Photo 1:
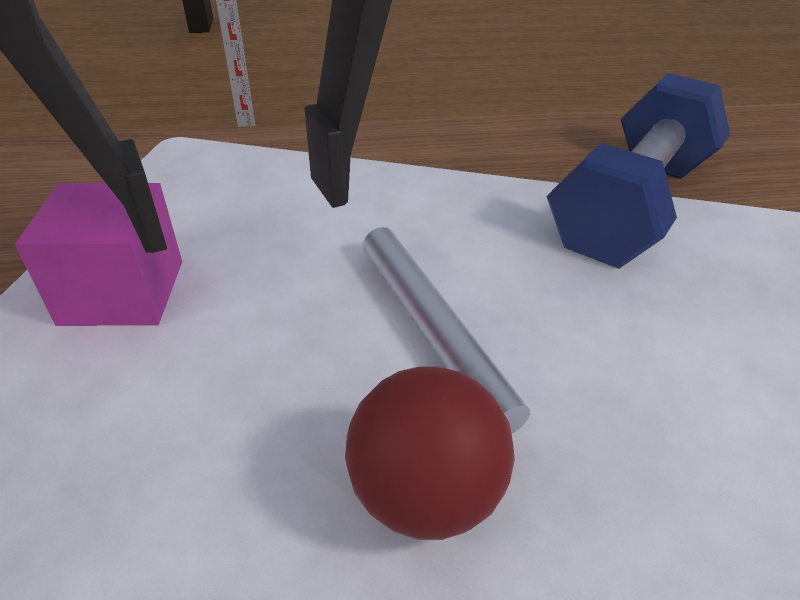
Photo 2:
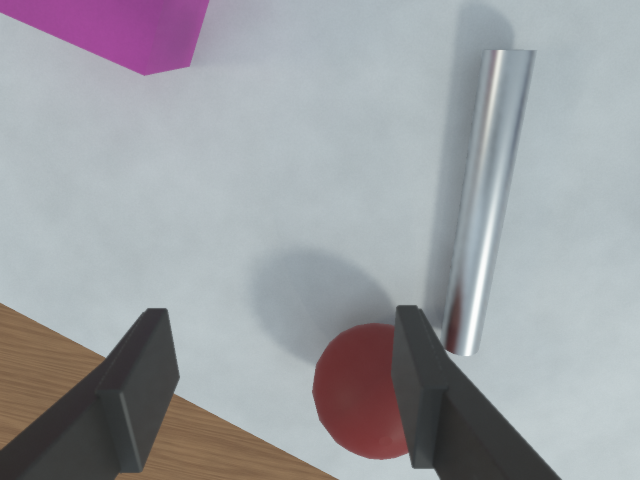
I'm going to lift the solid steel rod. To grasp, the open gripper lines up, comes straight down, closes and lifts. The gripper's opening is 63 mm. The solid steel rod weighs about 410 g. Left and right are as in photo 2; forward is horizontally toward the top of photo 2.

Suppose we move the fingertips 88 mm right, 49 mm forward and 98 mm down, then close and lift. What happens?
It's held firmly, and lifts cleanly.
